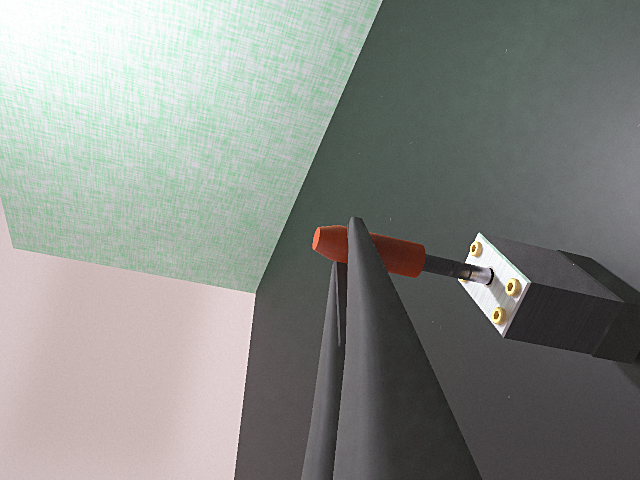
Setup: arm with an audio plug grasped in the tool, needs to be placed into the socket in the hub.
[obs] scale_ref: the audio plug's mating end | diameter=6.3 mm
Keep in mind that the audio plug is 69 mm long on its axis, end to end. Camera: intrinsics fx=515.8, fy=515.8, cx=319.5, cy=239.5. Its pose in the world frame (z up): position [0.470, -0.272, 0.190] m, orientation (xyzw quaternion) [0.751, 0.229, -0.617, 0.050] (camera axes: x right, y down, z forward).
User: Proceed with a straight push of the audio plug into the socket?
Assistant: Yes. It's lined up and straight, so slide it straight in.

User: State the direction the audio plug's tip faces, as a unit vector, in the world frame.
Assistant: [0.00, 0.00, -1.00]

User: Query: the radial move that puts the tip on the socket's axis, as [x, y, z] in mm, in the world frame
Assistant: [0.0, 0.0, 0.0]
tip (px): [488, 276]
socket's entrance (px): [488, 276]
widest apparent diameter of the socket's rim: 18 px
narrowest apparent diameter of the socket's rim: 10 px
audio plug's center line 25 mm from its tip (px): [429, 263]
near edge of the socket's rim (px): [493, 277]
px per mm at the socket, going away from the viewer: 1.5
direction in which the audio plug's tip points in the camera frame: [0.95, 0.21, 0.23]
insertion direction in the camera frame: [0.95, 0.21, 0.23]

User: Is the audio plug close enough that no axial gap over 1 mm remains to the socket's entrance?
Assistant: yes
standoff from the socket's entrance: 0.2 mm
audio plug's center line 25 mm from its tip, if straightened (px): [429, 263]
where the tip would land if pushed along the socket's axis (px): [488, 276]
